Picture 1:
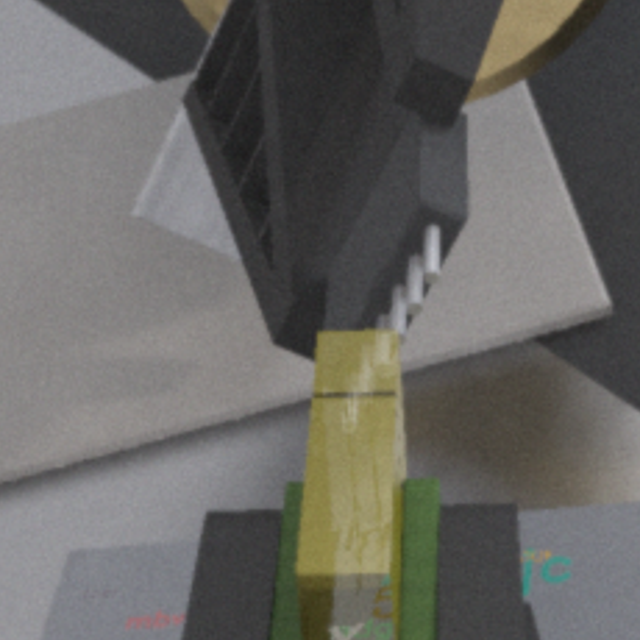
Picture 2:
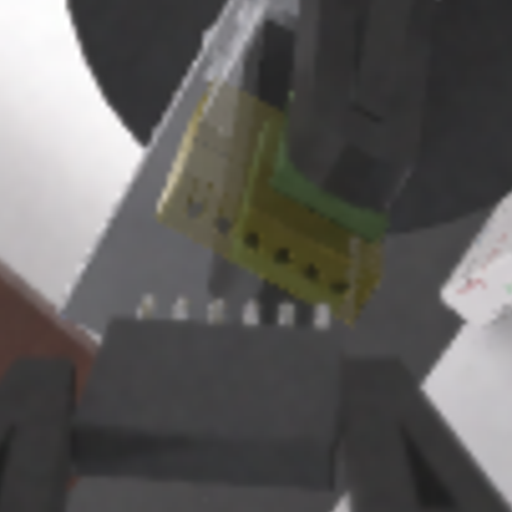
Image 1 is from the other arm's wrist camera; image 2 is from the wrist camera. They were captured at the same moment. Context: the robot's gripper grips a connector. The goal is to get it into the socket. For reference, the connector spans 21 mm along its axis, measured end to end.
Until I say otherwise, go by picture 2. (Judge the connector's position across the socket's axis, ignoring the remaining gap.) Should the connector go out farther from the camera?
No
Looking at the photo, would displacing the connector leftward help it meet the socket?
No
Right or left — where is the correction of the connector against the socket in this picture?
Right
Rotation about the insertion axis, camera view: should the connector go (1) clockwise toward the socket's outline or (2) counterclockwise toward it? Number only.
1
